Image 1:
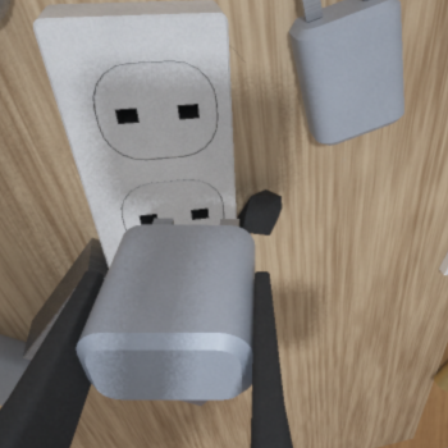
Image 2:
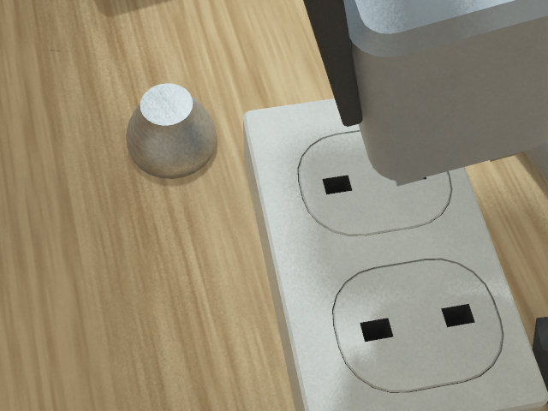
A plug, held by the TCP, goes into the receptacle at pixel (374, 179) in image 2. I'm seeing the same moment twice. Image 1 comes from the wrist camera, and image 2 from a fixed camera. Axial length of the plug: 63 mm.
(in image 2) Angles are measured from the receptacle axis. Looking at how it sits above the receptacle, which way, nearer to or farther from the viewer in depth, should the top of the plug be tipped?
Away from the viewer
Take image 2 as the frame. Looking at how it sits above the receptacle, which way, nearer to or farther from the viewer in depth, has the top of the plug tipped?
Toward the viewer
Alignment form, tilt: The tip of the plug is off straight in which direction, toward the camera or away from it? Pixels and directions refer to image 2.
The tip is off straight by 5° away from the camera.
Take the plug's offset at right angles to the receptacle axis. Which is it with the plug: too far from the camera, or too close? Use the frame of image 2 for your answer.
Too close to the camera, 15.4 mm.
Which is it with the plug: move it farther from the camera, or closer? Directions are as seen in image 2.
Move it farther from the camera, 15.4 mm.
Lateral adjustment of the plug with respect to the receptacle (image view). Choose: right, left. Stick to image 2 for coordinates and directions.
Left
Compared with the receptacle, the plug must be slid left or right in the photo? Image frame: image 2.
Left
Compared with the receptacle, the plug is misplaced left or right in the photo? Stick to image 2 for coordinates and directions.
Right
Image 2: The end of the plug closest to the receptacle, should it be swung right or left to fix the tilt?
It should be swung left.
